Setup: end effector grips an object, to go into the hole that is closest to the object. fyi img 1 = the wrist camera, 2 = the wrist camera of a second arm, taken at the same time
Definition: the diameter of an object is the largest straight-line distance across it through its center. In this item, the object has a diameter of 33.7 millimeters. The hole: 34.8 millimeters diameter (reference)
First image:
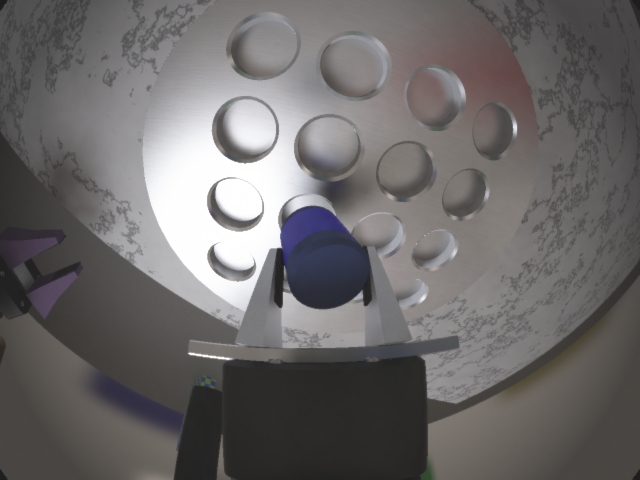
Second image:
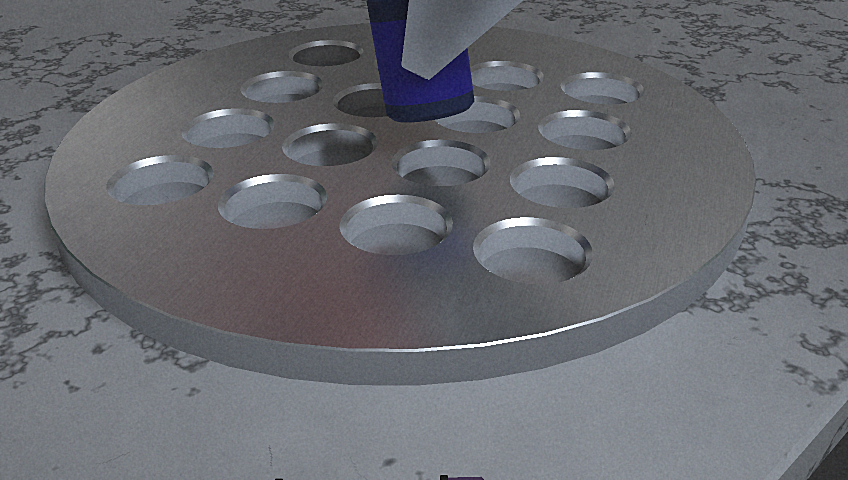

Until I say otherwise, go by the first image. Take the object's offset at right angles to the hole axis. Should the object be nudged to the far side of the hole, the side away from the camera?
Yes

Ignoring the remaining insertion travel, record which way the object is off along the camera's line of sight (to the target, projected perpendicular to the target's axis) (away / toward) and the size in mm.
Toward, 4.1 mm

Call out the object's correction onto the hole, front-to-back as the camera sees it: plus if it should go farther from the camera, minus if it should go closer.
+4.1 mm

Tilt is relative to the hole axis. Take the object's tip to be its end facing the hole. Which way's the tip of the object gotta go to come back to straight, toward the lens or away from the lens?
Toward

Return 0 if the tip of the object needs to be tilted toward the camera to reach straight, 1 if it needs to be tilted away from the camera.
0

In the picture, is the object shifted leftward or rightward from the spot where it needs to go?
It's shifted rightward.

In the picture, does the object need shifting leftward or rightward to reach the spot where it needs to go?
It needs shifting leftward.

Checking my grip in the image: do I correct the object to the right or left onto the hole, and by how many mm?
Left, 1.5 mm

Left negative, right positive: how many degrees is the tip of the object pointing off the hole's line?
-12°

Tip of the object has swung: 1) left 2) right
1
